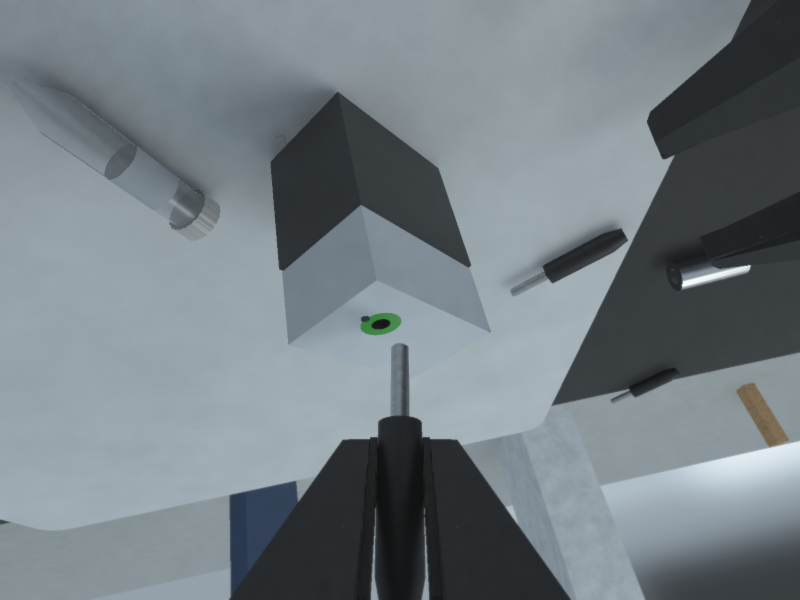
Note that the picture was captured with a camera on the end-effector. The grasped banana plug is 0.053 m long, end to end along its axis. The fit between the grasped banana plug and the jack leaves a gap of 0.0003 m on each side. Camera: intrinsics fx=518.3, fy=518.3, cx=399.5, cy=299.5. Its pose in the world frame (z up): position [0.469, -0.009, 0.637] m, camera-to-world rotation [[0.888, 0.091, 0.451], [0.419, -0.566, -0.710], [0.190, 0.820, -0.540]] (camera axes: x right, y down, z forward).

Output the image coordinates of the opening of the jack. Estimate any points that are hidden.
(380, 324)

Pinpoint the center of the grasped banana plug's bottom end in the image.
(399, 345)

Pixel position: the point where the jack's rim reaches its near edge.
(379, 319)

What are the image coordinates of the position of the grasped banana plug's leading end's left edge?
(393, 346)

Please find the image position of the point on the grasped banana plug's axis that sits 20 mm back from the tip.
(399, 433)

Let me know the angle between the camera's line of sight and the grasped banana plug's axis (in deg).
61

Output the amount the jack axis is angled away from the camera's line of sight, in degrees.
59

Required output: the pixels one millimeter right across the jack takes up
4.4

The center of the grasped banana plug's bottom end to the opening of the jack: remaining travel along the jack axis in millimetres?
6.4 mm

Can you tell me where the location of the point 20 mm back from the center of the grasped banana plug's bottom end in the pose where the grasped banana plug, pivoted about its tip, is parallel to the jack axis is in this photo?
(418, 431)

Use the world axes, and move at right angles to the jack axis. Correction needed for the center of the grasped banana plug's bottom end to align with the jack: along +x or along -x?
-x

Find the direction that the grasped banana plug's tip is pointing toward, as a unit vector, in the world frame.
[0.17, 0.08, -0.98]

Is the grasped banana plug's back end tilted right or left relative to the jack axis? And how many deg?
11° left

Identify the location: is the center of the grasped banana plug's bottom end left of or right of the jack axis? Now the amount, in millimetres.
3.2 mm right

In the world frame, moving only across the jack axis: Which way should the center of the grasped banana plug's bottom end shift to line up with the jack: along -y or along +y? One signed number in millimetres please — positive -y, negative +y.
1.5

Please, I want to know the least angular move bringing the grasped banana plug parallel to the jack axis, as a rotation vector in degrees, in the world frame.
[-5, 10, 0]

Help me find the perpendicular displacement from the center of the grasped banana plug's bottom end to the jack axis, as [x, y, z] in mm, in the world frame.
[-2.8, -1.5, 0.0]
